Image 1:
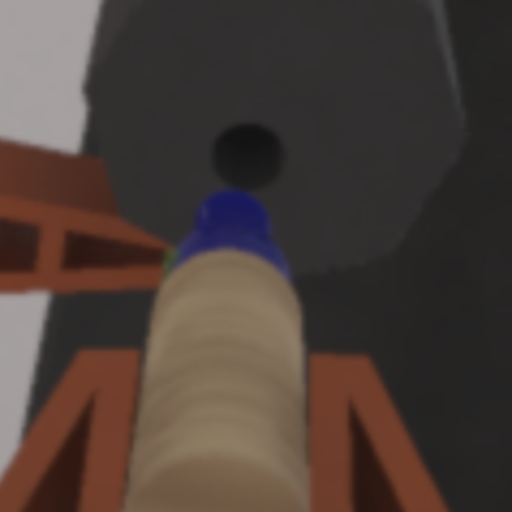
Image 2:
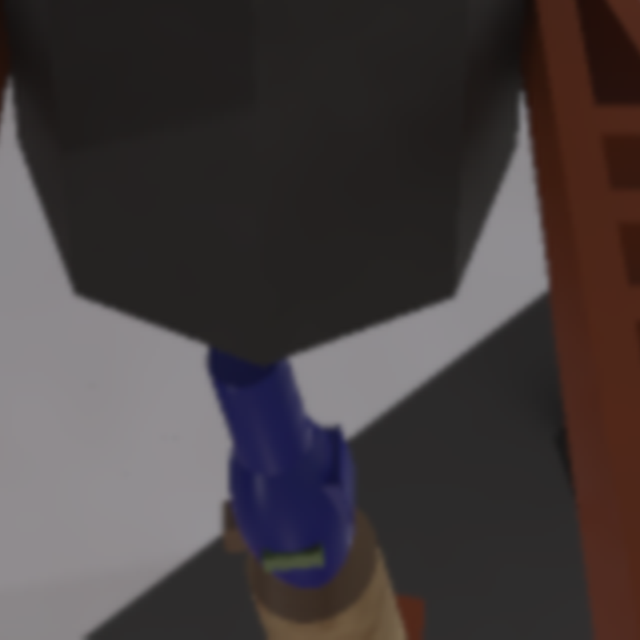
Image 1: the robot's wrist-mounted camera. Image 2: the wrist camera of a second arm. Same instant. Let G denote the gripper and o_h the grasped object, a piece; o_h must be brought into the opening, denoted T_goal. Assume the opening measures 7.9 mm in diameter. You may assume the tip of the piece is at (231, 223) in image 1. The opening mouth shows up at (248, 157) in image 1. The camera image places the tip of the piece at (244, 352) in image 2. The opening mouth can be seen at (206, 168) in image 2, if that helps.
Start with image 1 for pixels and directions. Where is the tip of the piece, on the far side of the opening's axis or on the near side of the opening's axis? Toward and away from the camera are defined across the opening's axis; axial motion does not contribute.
Near side
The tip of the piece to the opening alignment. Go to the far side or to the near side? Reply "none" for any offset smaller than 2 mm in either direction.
Far side
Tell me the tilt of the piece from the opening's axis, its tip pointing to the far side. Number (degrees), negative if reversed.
11
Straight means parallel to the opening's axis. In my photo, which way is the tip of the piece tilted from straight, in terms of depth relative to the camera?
Away from the camera
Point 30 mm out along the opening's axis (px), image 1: (242, 294)
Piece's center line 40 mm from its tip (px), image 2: (333, 622)
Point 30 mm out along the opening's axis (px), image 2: (216, 399)
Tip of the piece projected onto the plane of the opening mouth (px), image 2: (238, 185)
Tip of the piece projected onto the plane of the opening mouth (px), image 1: (236, 132)
